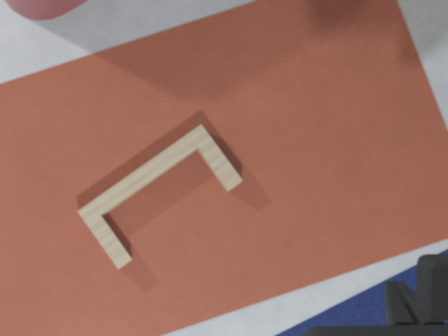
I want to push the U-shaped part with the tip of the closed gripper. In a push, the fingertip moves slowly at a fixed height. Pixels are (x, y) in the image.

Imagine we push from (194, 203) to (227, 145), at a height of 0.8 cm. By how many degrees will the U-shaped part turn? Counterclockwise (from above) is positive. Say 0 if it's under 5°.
13
